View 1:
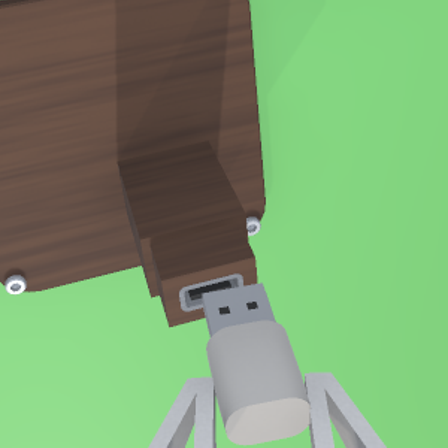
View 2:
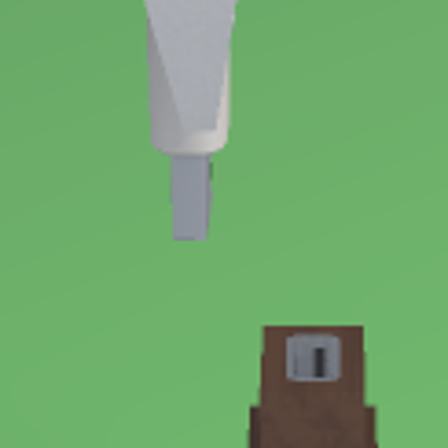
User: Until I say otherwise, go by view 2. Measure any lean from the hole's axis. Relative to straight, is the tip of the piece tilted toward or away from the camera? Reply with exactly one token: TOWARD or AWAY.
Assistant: AWAY
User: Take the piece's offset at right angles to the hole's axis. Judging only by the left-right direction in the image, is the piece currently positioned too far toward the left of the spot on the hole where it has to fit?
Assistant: Yes
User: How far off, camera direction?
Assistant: 1 mm too far from the camera.
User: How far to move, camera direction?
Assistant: 1 mm toward the camera.
